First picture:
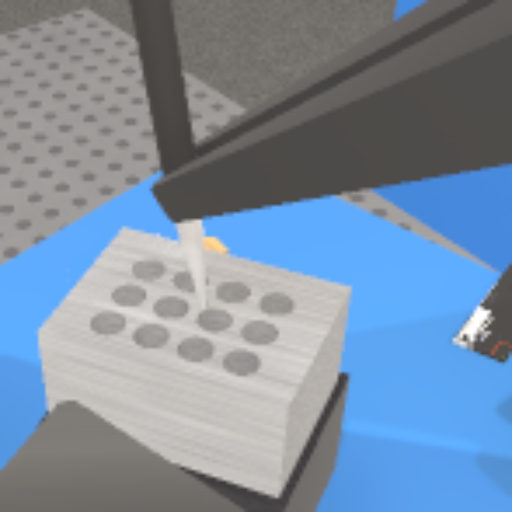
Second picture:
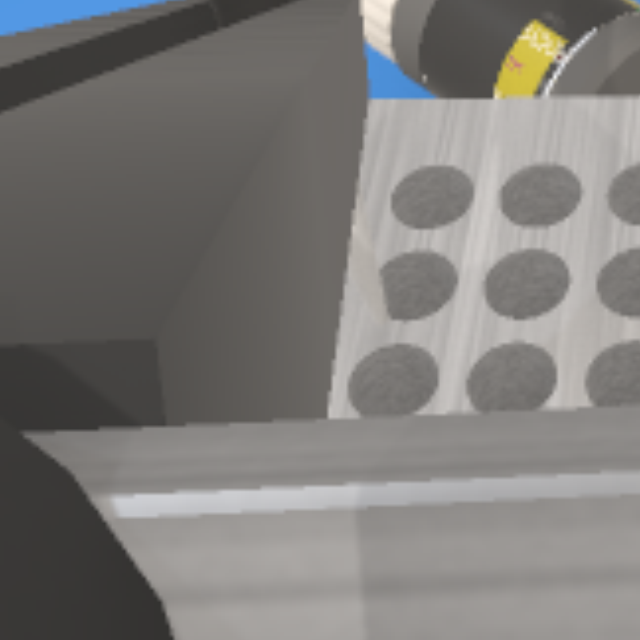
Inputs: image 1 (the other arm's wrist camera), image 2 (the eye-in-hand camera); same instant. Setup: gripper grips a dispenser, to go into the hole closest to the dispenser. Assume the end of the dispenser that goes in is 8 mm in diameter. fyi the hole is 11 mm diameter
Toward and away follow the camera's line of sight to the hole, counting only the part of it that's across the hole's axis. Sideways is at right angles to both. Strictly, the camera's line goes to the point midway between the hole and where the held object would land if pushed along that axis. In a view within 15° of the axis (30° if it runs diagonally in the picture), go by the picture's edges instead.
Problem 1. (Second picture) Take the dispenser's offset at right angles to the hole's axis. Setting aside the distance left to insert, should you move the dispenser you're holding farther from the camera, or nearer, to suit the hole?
Farther
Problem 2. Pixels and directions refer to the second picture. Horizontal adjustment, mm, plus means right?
-1.2 mm
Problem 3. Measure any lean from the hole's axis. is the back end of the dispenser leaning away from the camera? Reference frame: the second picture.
yes
